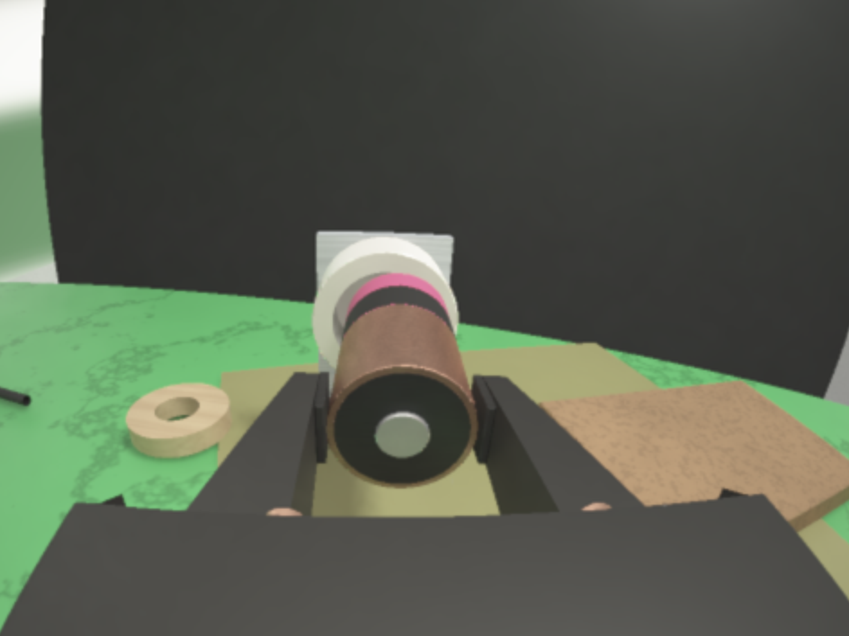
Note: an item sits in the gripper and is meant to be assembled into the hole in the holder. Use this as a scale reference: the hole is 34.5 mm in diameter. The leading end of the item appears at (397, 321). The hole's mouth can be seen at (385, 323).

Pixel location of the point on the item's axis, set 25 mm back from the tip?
(399, 356)

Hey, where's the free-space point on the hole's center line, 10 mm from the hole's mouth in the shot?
(386, 334)

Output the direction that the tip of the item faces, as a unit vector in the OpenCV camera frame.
[-0.01, -0.55, 0.84]

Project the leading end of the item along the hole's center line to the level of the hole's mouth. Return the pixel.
(397, 320)

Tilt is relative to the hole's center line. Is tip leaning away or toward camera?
toward

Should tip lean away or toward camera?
away

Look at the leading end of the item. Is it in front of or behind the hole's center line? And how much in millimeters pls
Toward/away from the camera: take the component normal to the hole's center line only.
in front, 0.5 mm

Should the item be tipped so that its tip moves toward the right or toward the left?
Its tip should move toward the left.
